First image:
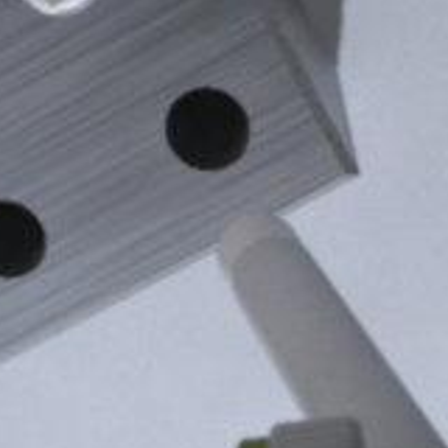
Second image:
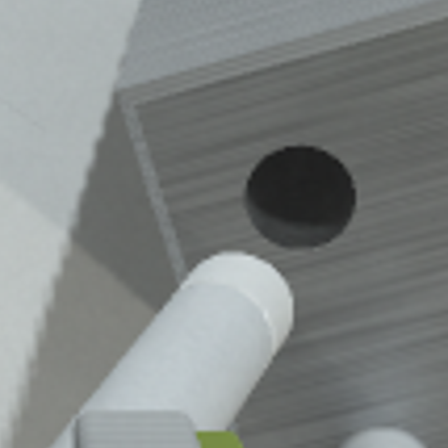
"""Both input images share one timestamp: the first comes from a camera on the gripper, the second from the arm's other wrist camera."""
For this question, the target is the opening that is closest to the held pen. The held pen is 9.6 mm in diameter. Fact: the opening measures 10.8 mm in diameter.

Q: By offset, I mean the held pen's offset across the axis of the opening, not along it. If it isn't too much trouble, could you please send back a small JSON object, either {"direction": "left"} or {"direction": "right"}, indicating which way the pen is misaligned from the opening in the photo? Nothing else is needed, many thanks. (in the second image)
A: {"direction": "left"}
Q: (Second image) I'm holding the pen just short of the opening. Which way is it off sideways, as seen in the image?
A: Left.
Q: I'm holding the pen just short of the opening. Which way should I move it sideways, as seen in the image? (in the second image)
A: Right.
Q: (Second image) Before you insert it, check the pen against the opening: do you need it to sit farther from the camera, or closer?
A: Farther
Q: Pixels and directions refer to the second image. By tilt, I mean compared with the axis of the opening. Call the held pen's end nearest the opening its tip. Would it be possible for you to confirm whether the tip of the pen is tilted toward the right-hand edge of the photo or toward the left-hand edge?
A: It is tilted toward the right-hand edge.
